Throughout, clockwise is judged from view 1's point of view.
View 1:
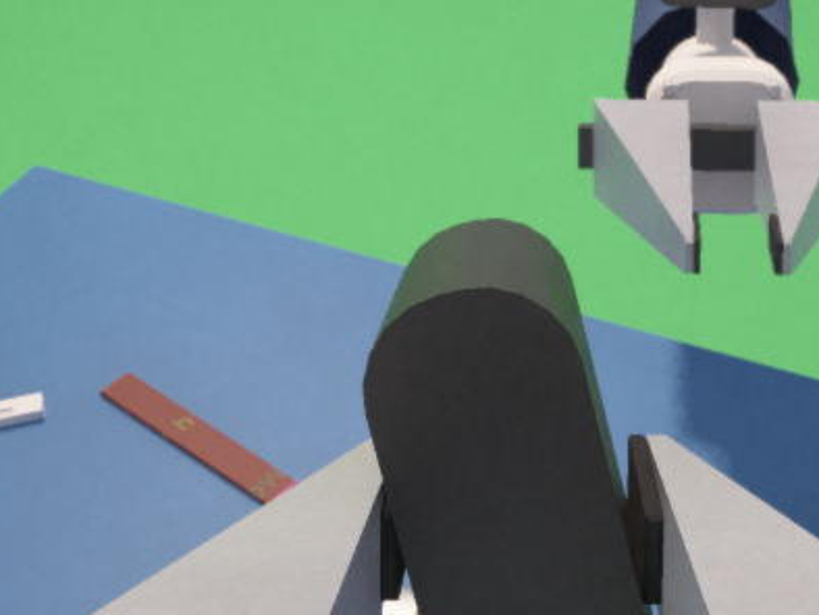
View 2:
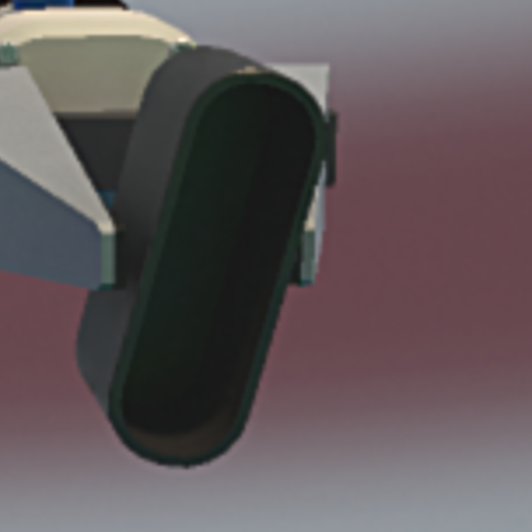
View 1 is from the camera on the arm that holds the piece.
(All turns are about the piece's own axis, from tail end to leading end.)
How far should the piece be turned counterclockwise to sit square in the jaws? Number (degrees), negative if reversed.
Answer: -15

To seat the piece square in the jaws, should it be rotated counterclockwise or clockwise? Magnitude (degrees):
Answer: clockwise, 15°
